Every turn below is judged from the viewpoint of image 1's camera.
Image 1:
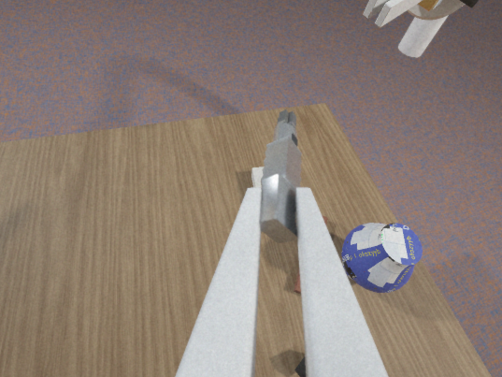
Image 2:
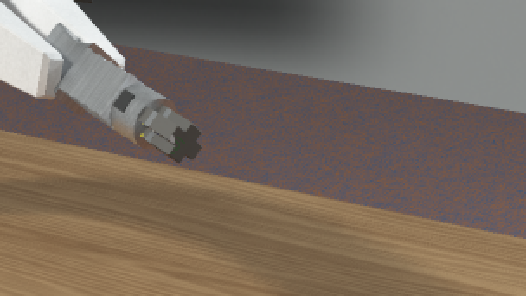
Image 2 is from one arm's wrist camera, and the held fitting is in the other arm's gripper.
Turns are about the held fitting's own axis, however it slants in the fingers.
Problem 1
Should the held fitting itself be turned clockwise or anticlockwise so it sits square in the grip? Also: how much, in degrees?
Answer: Clockwise, 32°
